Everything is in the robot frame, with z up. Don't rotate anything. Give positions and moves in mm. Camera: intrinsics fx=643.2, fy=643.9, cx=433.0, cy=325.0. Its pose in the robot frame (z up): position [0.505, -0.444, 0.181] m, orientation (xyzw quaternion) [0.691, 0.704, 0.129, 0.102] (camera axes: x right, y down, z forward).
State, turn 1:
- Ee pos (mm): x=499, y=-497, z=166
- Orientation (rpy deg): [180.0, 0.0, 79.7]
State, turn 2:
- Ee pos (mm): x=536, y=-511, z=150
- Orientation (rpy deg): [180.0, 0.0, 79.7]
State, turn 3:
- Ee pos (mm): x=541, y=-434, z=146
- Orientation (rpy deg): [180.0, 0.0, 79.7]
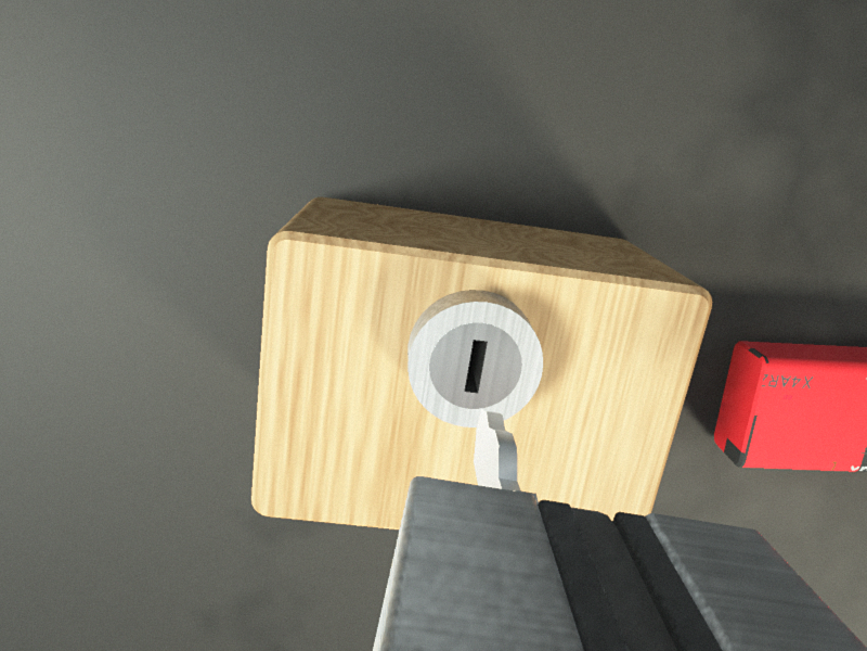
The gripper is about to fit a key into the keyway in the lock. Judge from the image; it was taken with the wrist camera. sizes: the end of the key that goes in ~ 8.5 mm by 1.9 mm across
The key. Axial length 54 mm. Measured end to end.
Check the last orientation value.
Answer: [180.0, 0.0, 79.7]
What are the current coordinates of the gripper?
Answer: x=541, y=-434, z=146
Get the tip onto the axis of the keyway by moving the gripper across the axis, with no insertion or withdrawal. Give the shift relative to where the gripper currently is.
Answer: x=2, y=1, z=0
